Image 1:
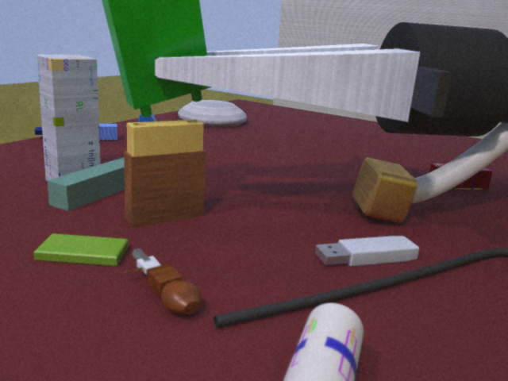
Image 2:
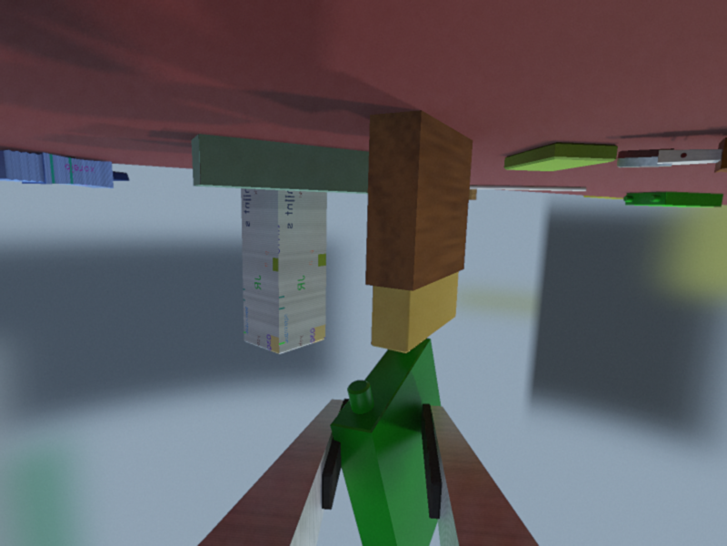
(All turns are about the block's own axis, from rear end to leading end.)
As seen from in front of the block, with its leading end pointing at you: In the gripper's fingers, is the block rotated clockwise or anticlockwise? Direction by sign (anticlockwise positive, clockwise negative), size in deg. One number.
-22
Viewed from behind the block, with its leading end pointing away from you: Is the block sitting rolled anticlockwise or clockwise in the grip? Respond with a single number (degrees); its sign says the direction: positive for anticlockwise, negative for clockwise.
+22
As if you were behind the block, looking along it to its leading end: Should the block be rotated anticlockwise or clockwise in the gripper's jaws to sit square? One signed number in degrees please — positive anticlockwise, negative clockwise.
-22
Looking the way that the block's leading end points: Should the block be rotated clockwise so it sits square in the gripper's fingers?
yes
